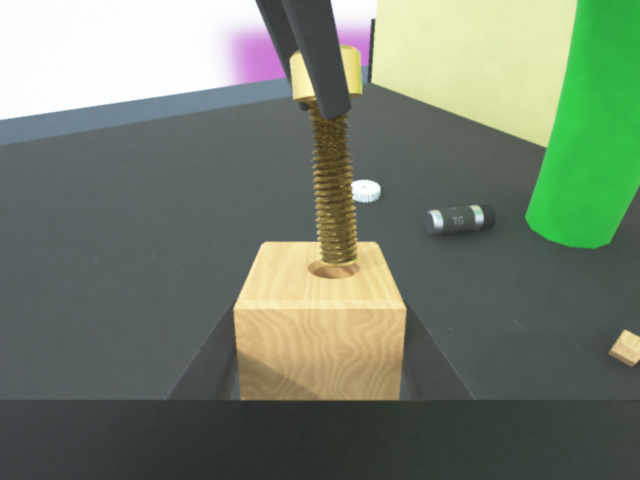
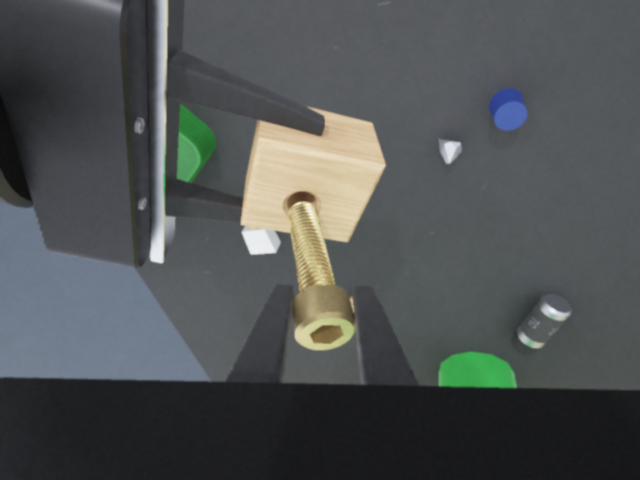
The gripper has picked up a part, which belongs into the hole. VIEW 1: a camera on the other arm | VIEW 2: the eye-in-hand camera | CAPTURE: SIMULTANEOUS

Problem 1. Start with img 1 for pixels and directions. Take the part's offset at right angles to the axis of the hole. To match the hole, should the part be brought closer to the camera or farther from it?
Closer

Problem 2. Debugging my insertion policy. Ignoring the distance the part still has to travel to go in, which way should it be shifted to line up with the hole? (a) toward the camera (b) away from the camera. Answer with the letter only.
a

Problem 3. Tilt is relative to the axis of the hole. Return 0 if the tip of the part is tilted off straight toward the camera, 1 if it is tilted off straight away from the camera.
0

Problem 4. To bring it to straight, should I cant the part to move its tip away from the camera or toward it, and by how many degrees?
Tip away from the camera, 4°

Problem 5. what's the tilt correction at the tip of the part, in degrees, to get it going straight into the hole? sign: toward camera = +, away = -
-4°

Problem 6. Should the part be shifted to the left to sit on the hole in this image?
Yes

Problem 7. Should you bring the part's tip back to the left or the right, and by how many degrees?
The left, 5°
